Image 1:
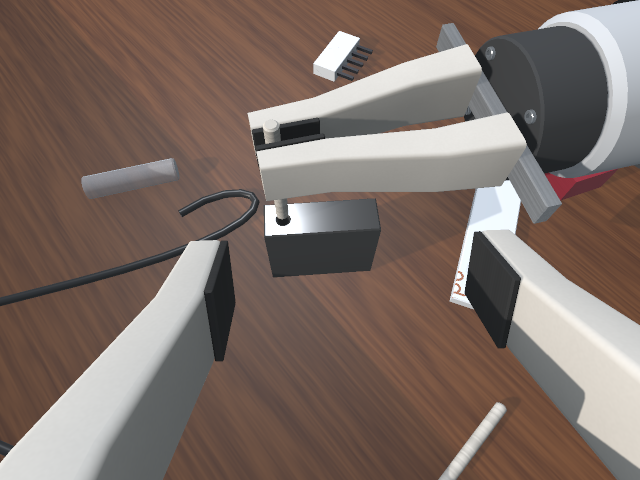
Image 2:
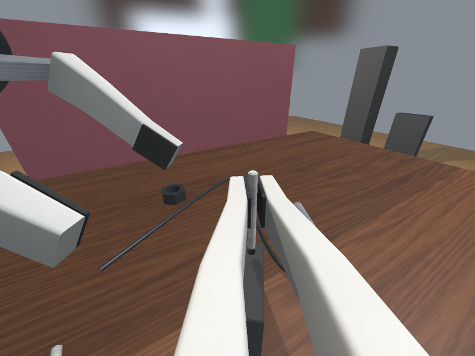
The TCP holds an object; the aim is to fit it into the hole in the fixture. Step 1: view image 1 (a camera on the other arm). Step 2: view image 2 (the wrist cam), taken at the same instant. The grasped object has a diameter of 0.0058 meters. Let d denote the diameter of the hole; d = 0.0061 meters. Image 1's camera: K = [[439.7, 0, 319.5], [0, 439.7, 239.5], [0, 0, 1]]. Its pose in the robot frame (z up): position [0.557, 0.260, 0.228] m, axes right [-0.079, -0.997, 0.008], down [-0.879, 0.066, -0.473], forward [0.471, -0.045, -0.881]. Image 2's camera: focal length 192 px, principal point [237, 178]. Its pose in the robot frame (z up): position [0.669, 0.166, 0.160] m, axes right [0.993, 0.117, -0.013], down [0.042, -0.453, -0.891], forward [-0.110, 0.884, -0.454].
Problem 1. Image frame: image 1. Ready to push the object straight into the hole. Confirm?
Yes. It's lined up and straight, so push it straight in.
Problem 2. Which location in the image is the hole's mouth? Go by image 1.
[283, 219]
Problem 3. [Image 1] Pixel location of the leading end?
[282, 214]
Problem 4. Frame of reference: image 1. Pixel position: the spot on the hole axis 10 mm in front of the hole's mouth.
[281, 208]
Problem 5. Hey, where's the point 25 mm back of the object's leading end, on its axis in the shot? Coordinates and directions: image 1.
[278, 183]
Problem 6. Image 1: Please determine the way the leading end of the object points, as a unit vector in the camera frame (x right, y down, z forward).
[-0.01, 0.47, 0.88]
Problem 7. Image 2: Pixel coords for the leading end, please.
[251, 247]
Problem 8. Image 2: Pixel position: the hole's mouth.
[251, 251]
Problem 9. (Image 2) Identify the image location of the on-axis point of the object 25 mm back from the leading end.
[251, 219]
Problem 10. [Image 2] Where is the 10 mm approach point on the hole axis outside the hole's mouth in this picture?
[251, 241]
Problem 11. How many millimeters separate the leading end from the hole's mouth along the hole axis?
4.2 mm
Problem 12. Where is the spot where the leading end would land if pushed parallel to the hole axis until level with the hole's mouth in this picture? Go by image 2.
[251, 251]
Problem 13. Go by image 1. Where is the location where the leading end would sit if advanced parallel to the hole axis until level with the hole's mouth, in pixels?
[283, 219]
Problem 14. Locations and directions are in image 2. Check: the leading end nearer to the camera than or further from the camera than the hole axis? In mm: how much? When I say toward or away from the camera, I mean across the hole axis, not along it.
0.0 mm
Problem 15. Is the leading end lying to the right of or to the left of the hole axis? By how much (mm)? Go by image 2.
0.0 mm
